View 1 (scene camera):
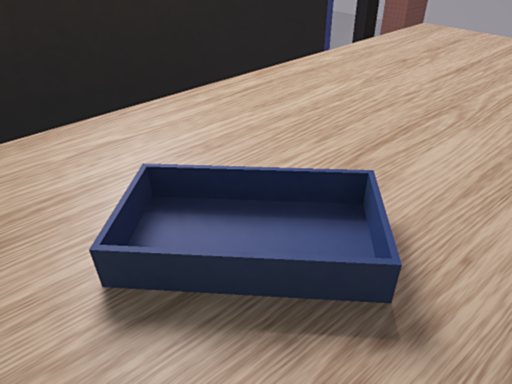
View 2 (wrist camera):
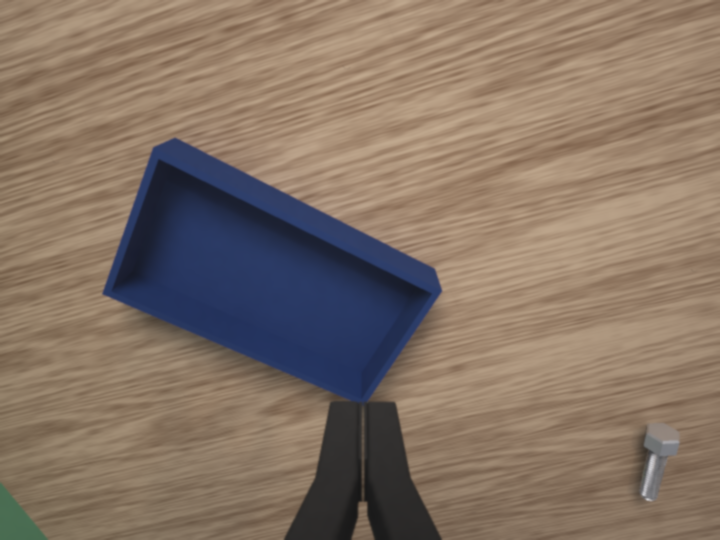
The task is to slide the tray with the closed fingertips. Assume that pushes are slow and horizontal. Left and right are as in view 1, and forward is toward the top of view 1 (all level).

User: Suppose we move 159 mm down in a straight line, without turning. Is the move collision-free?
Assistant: No.
